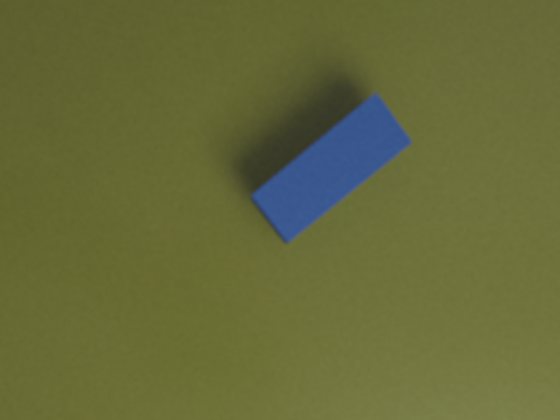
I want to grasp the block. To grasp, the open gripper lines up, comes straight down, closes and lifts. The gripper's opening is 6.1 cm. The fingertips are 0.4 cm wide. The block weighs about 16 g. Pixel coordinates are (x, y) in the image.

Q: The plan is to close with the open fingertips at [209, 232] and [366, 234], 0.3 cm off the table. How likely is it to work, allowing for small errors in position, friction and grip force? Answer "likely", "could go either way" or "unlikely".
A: unlikely
